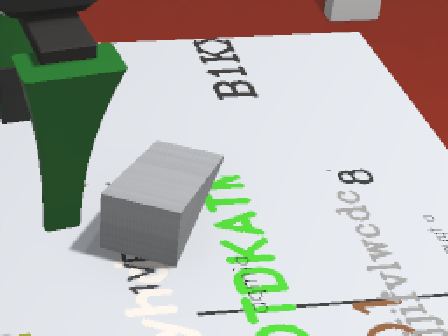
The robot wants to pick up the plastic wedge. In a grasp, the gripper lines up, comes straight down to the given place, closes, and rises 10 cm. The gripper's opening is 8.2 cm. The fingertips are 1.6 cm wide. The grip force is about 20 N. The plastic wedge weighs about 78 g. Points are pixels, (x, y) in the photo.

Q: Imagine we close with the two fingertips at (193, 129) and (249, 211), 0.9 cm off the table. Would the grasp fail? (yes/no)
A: yes
